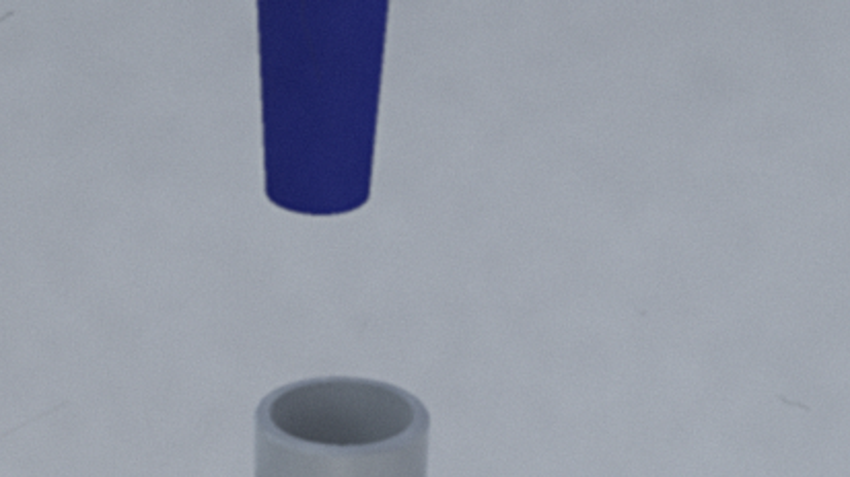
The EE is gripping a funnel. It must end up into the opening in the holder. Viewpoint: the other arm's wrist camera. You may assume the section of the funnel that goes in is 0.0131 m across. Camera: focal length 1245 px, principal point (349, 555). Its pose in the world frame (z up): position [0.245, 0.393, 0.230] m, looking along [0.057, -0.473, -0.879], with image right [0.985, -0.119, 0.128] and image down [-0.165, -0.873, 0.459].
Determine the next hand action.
Swing the funnel's back end 9° further from the camera, pivoting on its tip. Shift the funnel 2.8 mm to the right and 6.2 mm nearer to the camera. Then slide it straight in.
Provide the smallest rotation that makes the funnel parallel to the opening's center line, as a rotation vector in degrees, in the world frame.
[-9, 1, 0]
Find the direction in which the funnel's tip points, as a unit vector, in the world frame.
[-0.13, -0.96, -0.24]
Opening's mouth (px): (341, 412)
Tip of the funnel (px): (317, 191)
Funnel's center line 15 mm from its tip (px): (321, 37)
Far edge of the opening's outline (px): (341, 381)
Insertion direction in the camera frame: [-0.02, 0.84, 0.54]
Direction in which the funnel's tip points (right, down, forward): [-0.04, 0.75, 0.66]
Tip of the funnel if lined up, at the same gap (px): (345, 211)
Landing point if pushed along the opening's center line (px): (316, 386)
